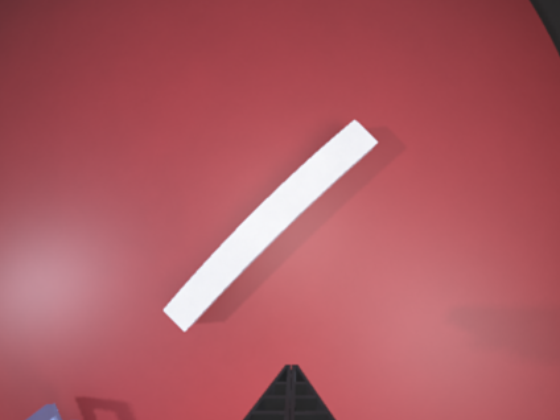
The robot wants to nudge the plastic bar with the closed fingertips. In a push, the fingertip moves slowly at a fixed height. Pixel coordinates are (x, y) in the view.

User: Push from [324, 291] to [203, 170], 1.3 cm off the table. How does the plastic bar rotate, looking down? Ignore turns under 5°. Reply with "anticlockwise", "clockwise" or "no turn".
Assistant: clockwise
